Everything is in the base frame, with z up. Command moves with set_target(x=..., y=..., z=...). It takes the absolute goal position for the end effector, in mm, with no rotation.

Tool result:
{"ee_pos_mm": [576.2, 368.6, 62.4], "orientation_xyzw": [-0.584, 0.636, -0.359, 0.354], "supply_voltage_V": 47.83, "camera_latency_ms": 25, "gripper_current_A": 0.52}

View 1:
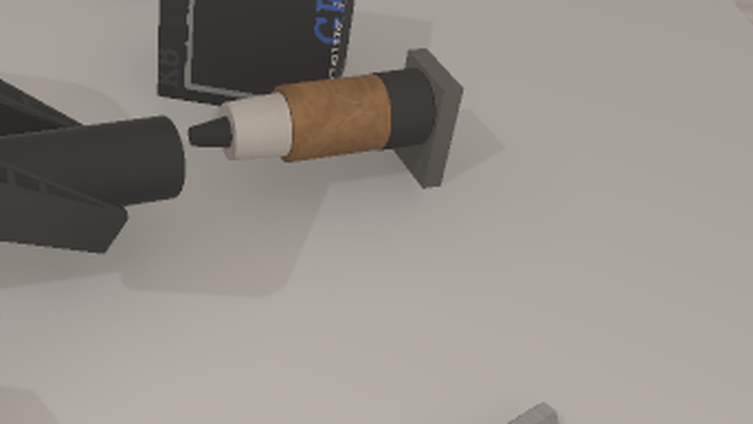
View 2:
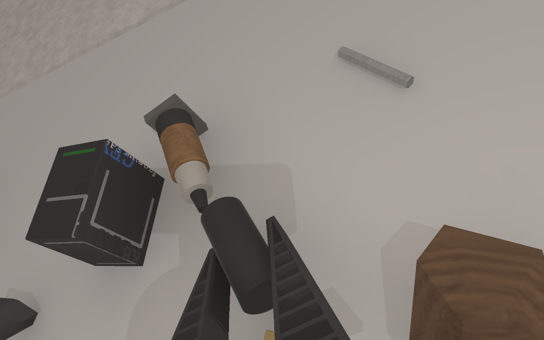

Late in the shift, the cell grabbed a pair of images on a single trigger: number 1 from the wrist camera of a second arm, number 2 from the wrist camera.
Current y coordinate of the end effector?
368.6
